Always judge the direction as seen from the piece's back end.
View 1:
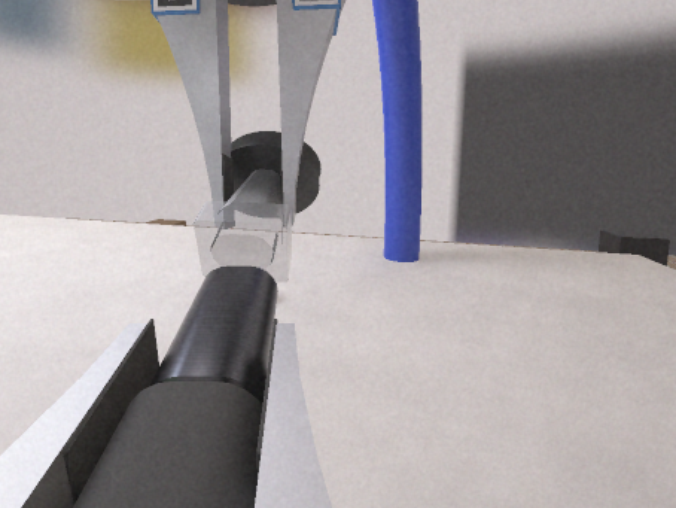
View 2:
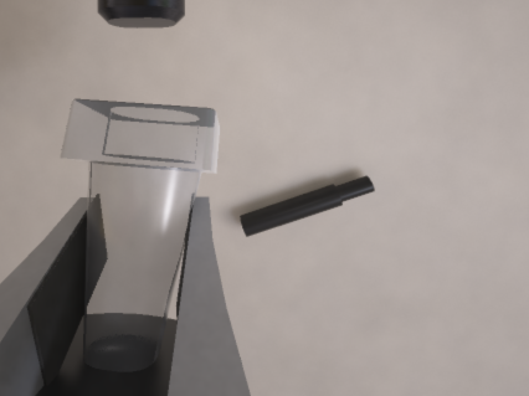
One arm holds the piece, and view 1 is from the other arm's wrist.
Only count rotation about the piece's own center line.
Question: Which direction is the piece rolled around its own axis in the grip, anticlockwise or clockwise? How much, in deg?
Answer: Anticlockwise, 2°
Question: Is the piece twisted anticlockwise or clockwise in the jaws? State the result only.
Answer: Anticlockwise
